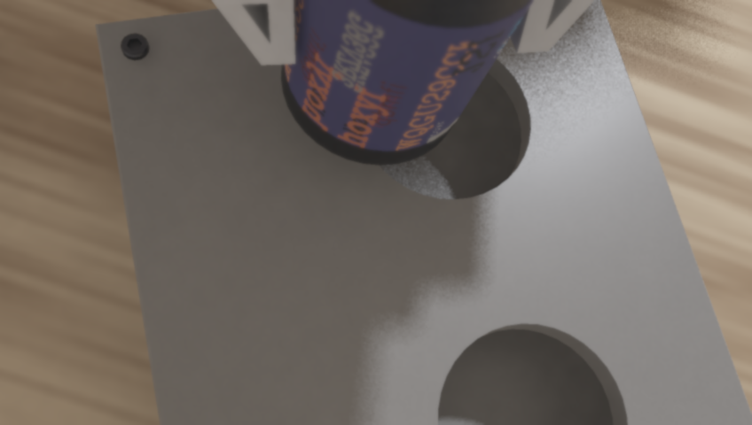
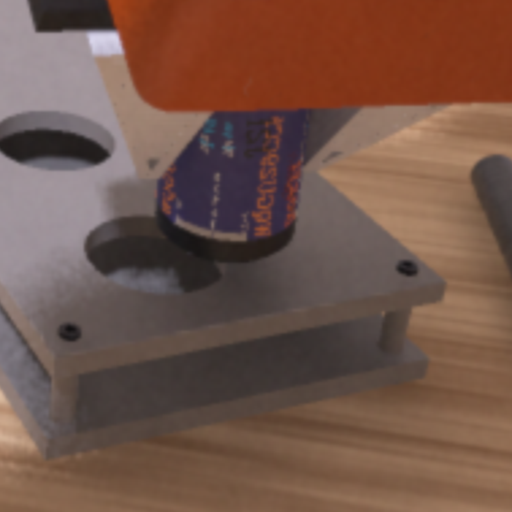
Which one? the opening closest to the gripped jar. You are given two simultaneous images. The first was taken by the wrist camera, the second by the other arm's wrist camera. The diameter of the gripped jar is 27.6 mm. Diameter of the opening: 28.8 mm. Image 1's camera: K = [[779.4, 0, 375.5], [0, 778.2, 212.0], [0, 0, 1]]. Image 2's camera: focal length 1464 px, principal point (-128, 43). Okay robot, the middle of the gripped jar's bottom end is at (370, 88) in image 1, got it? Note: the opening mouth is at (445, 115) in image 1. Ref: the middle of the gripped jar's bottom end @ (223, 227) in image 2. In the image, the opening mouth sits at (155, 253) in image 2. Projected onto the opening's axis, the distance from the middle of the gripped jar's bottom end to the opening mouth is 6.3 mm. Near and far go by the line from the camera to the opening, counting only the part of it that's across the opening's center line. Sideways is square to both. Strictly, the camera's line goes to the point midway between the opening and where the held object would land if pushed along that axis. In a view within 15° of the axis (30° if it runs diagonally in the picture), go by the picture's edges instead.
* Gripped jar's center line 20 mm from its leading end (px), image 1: (399, 11)
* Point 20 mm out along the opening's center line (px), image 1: (478, 55)
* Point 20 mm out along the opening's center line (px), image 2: (165, 168)
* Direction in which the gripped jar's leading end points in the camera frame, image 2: [0.03, 0.88, 0.48]
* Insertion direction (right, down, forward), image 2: [-0.02, 0.90, 0.43]
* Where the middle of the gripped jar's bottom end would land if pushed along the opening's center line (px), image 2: (219, 253)
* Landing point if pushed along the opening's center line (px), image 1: (364, 105)
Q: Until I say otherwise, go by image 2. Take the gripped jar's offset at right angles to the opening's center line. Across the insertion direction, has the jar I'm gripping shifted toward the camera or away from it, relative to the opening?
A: It has shifted away from the camera.
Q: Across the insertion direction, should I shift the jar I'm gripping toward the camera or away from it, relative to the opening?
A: I should shift it toward the camera.
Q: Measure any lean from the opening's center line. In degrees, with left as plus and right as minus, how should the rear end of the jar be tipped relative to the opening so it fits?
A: -2.2°
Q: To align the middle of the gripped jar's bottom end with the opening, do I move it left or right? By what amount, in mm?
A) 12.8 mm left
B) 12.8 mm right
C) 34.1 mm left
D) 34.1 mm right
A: A
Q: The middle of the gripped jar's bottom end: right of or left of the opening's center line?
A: Right
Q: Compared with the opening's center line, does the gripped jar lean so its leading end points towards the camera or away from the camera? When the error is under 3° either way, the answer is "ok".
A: Away
